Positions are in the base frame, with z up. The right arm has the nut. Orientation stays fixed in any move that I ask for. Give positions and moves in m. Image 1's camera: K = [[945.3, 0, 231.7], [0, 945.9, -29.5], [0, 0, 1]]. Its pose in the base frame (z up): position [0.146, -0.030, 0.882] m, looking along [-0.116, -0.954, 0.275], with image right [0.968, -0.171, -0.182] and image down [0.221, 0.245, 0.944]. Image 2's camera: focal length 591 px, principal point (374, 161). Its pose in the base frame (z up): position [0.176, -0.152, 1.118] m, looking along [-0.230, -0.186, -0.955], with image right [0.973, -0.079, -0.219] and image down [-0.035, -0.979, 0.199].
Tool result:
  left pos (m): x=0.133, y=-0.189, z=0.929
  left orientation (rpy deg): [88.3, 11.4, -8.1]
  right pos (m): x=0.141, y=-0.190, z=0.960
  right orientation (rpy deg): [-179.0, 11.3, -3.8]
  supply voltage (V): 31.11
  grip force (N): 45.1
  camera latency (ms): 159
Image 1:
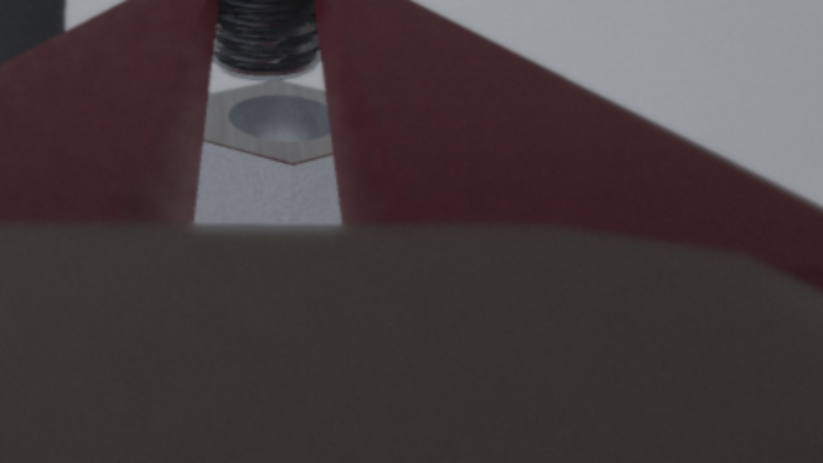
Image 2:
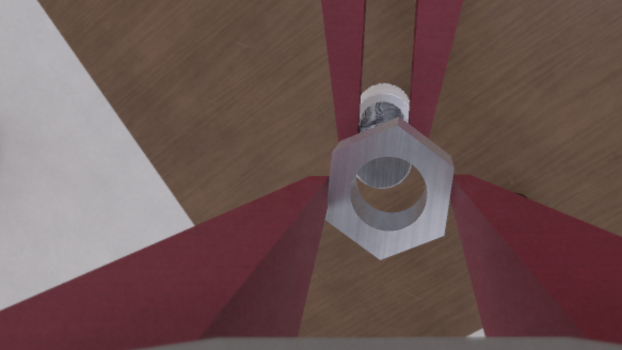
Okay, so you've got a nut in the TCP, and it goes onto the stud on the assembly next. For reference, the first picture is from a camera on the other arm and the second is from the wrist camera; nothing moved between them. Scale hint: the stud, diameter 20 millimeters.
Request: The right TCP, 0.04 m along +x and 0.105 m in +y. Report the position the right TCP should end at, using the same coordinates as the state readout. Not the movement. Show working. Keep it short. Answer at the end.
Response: Now at x=0.141, y=-0.190, z=0.960
Move by x=0.040, y=0.105, z=0.000
x: 0.141 + 0.040 = 0.181
y: -0.190 + 0.105 = -0.085
z: 0.960 + 0.000 = 0.960
Answer: x=0.181, y=-0.085, z=0.960
